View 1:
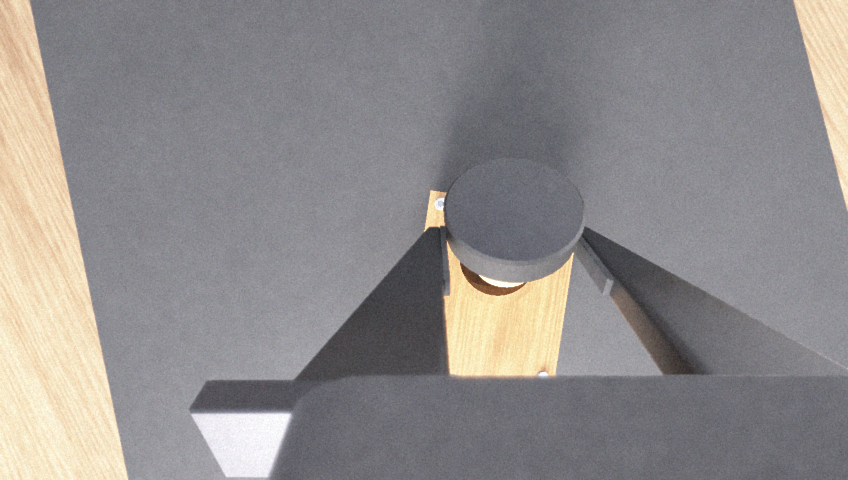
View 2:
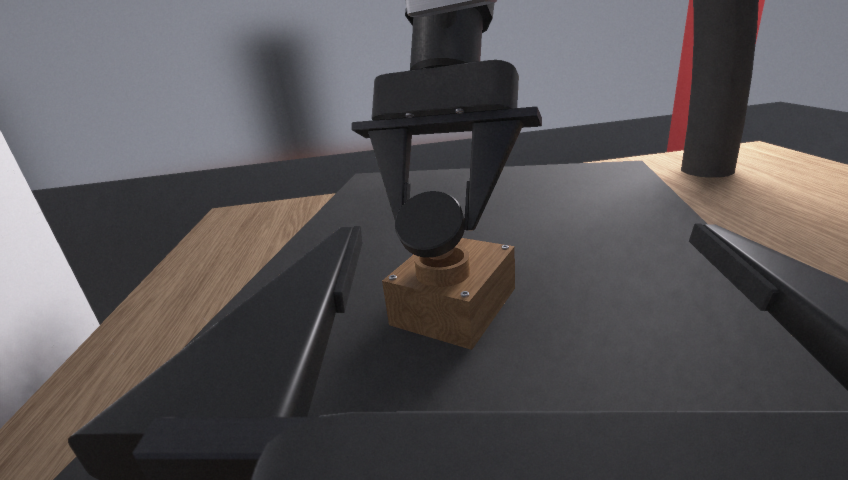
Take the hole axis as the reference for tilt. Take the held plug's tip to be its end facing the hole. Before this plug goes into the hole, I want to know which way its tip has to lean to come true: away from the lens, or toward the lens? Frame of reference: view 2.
Toward the lens
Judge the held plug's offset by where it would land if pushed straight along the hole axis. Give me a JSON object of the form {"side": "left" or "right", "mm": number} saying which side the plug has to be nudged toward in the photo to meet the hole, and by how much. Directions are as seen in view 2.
{"side": "right", "mm": 1.0}
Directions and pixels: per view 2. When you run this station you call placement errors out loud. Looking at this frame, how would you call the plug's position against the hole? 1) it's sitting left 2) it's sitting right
1
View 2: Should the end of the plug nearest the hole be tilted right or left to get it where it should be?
left
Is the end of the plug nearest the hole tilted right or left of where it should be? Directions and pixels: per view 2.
right
